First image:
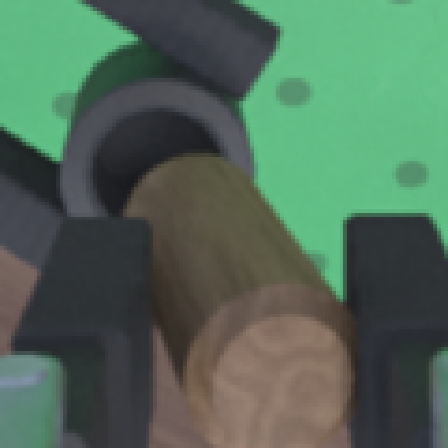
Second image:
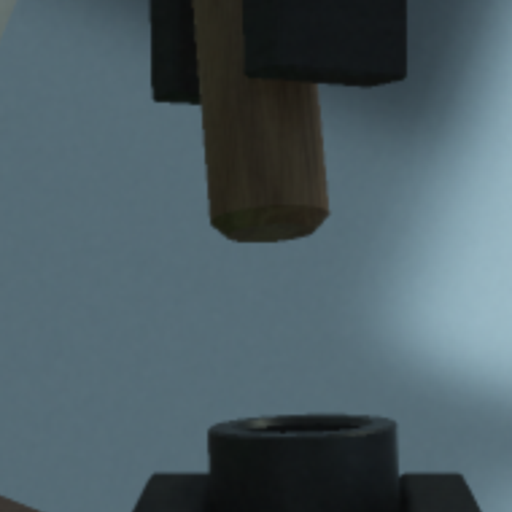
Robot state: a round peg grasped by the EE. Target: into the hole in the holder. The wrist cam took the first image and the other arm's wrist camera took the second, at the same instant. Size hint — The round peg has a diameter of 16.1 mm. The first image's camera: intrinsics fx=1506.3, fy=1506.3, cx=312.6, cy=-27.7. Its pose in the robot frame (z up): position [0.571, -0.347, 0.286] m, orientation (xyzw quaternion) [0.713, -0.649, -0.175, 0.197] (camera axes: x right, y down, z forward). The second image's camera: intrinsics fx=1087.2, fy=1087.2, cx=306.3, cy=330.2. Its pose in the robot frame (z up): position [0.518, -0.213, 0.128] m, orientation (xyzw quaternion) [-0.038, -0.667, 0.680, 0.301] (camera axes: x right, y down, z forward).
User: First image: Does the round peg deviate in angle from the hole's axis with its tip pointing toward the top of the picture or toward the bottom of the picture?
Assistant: up
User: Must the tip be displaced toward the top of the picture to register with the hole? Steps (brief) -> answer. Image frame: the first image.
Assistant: Tip at (192, 218), hole at (158, 174)
Gap along the axis ≈ 25.4 mm
Pushed straight in, it lands at (187, 161)
Its miss has a component of 12.4 px toward the top of the picture
Scale that way ≈ 7.58 px/mm
Offset = 12.4 / 7.58 = 1.6 mm
So: no
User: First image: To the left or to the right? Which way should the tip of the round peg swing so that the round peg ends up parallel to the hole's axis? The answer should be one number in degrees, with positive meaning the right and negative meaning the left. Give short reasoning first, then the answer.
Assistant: Tip at (192, 218)
30 mm back along its center line: (247, 319)
If it were straight, that would be at (199, 313)
The difference has a component of 47.5 px to the right
At about 10.81 px/mm, that's 47.5 / 10.81 = 4.4 mm
Its tail end leans asin(4.4 / 30) = 8° that way, so its tip points to the left
So: 8
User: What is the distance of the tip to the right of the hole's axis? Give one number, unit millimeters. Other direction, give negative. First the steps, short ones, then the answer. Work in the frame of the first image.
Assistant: Tip at (192, 218), hole at (158, 174)
Gap along the axis ≈ 25.4 mm
Pushed straight in, it lands at (187, 161)
Its miss has a component of 29.7 px to the right
Scale that way ≈ 7.81 px/mm
Offset = 29.7 / 7.81 = 3.8 mm
So: 3.8
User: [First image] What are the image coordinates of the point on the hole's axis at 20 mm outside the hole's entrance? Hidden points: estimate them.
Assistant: (158, 220)
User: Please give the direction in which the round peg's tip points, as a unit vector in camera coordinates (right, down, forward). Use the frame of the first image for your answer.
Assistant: [-0.25, -0.15, 0.96]
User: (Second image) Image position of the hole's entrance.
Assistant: (302, 424)
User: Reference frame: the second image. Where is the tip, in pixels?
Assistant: (271, 233)
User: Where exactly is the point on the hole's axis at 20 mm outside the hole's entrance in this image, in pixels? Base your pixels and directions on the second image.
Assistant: (297, 272)
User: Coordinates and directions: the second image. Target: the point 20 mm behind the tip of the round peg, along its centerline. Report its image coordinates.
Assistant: (259, 89)
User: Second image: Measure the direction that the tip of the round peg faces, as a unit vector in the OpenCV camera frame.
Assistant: [0.09, 0.99, -0.11]
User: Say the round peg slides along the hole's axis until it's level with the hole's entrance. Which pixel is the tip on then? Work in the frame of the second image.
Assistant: (277, 422)
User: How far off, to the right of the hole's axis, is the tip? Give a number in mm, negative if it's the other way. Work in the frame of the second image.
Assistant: -3.4
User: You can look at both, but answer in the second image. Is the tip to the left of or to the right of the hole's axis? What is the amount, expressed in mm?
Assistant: left, 3.4 mm
